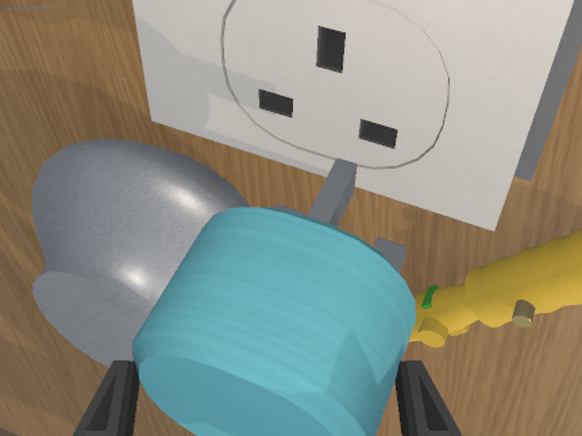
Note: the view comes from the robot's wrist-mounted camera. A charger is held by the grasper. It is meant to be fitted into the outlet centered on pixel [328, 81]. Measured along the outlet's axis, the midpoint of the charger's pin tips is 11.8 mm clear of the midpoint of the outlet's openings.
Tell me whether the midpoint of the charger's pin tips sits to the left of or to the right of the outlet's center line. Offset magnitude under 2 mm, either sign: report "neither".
Right
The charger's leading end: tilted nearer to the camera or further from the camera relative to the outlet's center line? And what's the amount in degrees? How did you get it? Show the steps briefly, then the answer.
Leading end at (343, 199)
30 mm back along its center line: (284, 322)
If it were straight, that would be at (281, 318)
The difference has a component of 1.6 px further from the camera
At about 2.92 px/mm, that's 1.6 / 2.92 = 0.5 mm
Its tail end leans asin(0.5 / 30) = 1° that way, so its leading end points nearer to the camera
=> 1° nearer
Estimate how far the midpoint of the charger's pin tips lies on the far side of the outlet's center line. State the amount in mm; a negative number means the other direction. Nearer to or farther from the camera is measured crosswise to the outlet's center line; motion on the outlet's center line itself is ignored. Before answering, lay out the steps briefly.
Leading end at (343, 199), outlet at (328, 81)
Gap along the axis ≈ 11.8 mm
Pushed straight in, it lands at (363, 159)
Its miss has a component of 50.9 px further from the camera
Scale that way ≈ 3.59 px/mm
Offset = 50.9 / 3.59 = 14.2 mm
=> 14.2
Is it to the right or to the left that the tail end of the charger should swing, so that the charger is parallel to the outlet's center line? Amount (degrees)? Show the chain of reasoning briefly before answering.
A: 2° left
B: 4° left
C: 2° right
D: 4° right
Leading end at (343, 199)
30 mm back along its center line: (284, 322)
If it were straight, that would be at (281, 318)
The difference has a component of 4.7 px to the right
At about 5.86 px/mm, that's 4.7 / 5.86 = 0.8 mm
Its tail end leans asin(0.8 / 30) = 2° that way, so its leading end points to the left
=> A
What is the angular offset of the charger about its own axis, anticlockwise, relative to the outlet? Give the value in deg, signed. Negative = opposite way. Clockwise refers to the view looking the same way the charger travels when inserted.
-1
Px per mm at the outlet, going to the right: 5.2
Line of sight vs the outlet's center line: 43°
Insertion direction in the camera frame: [0.42, -0.67, 0.62]
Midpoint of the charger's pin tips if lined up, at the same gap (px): (304, 119)
